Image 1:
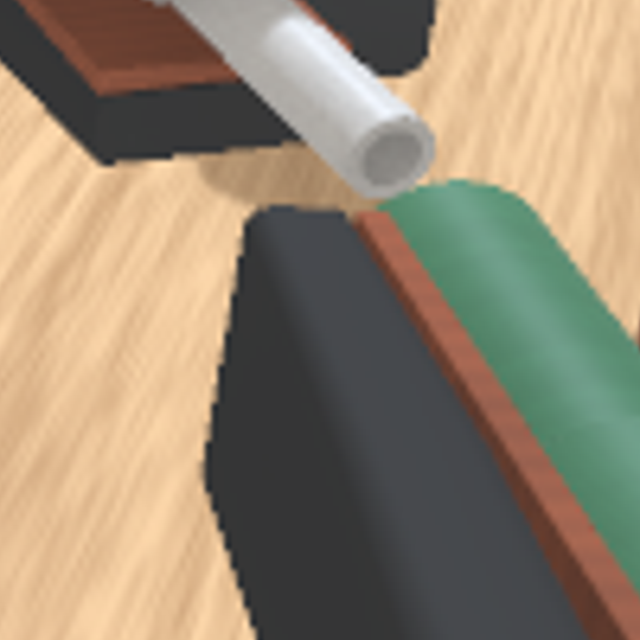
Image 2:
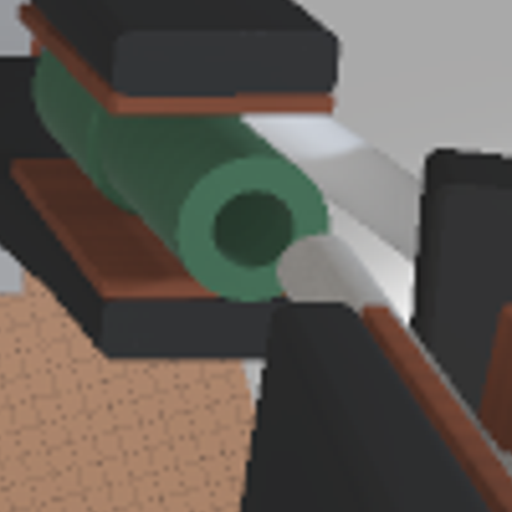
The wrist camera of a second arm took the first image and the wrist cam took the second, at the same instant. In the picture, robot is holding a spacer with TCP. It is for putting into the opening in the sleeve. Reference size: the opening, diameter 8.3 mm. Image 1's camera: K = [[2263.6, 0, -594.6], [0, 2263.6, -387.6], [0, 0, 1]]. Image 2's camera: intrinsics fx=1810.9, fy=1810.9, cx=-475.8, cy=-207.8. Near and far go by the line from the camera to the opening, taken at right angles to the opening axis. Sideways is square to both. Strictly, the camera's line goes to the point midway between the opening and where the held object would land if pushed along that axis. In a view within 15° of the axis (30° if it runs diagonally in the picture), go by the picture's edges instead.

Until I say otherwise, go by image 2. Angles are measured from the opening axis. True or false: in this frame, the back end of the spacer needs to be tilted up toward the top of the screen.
True

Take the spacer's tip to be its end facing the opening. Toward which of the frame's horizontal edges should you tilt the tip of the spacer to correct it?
Toward the bottom edge

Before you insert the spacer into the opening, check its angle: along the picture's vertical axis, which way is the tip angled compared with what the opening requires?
Up

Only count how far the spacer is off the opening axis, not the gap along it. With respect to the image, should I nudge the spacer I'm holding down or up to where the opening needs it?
down
